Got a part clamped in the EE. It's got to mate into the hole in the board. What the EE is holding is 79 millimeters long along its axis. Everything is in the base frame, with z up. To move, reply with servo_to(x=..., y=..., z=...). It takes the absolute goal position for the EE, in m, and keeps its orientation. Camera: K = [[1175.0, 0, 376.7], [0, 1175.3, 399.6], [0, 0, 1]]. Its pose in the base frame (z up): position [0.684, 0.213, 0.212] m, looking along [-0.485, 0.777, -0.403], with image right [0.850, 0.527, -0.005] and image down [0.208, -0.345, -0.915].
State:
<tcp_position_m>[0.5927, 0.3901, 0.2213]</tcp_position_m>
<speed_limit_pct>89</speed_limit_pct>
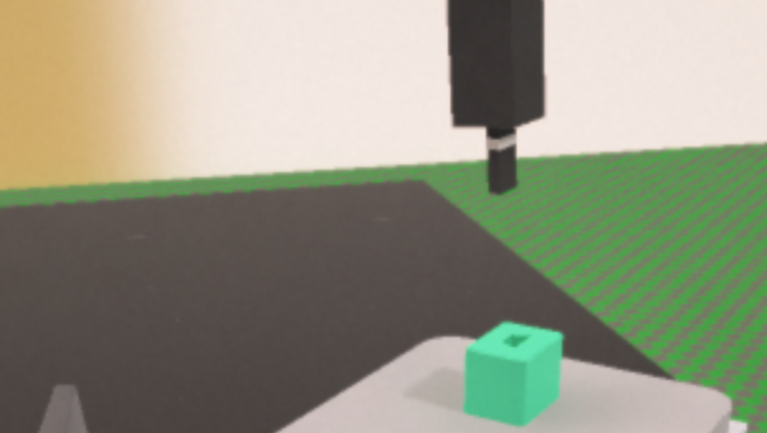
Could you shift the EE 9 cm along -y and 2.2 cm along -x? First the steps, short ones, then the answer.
Now at [0.5927, 0.3901, 0.2213]
Move by [-0.0220, -0.0900, 0.0000]
x: 0.5927 - 0.0220 = 0.5707
y: 0.3901 - 0.0900 = 0.3001
z: 0.2213 + 0.0000 = 0.2213
Answer: servo_to(x=0.5707, y=0.3001, z=0.2213)
